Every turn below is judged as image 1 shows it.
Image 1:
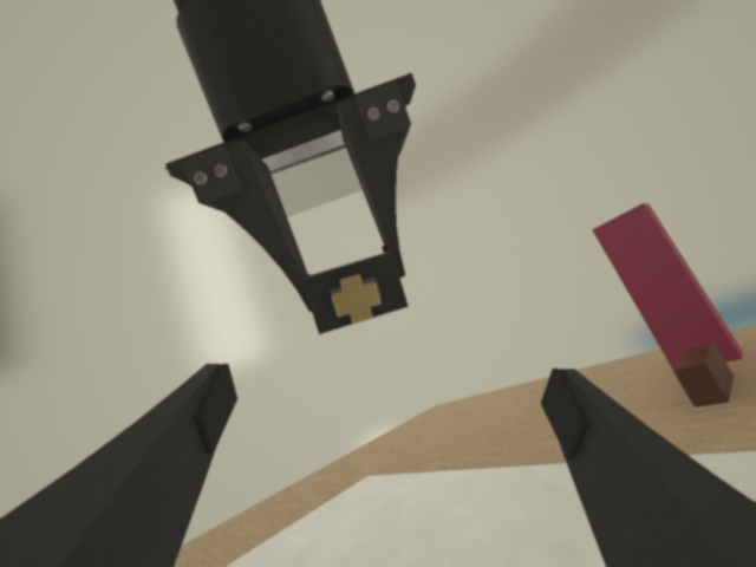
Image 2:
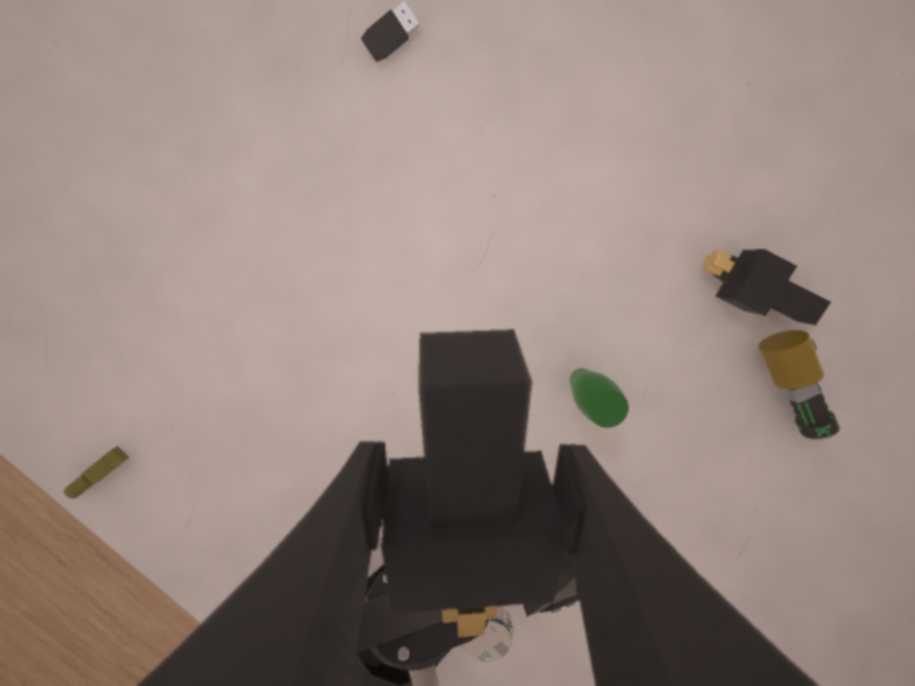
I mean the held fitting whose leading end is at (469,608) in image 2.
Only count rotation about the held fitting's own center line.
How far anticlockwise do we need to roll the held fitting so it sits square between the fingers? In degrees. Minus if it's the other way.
+4
